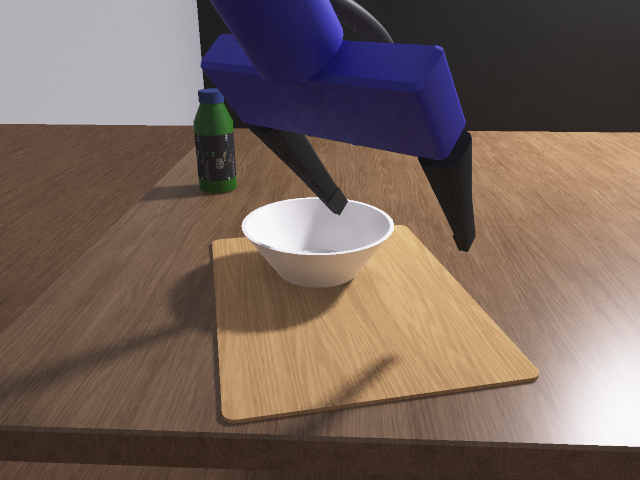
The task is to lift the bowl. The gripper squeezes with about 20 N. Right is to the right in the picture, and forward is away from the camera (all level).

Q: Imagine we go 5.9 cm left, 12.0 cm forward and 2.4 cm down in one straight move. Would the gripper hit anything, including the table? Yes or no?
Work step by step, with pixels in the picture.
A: Path of the gripper's tip: [399, 224] to [323, 200]
Height above the table: 5.9 cm to 3.5 cm
After 7.2 cm, a finger hits the bowl at [301, 199].
Answer: Yes
